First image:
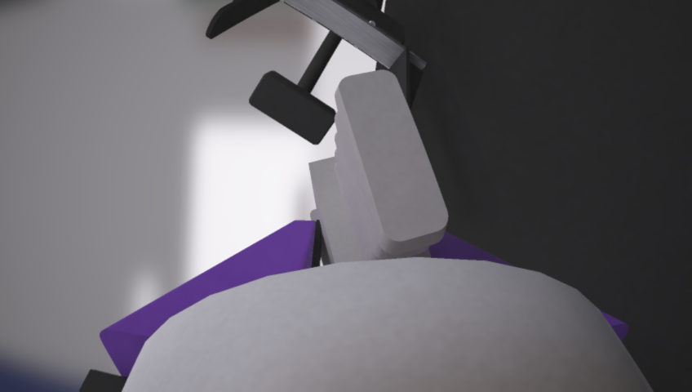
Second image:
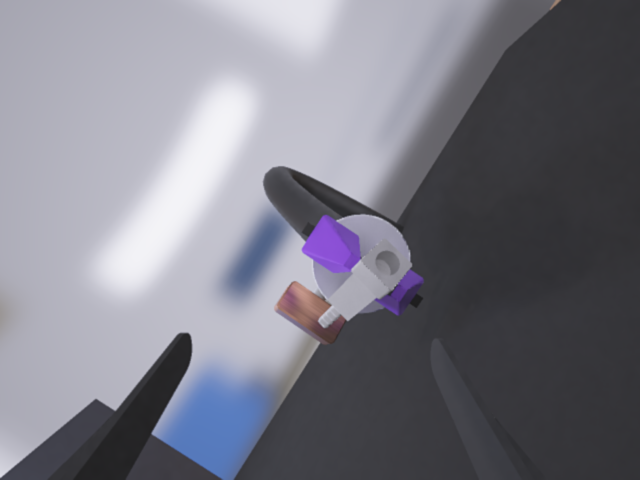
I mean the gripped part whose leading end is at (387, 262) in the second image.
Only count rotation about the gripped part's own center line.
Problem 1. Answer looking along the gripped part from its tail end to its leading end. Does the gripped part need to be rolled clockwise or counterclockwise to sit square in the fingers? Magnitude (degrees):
15.8° clockwise
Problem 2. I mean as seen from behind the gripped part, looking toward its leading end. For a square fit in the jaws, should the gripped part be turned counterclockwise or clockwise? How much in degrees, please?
15.8° clockwise
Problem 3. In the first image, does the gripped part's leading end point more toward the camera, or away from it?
away
